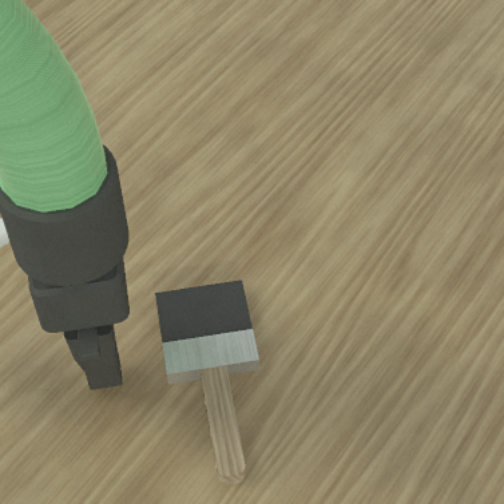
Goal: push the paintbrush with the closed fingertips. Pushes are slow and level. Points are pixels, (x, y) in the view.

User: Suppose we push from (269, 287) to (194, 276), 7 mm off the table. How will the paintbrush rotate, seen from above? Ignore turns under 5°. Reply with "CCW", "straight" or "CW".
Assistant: CCW
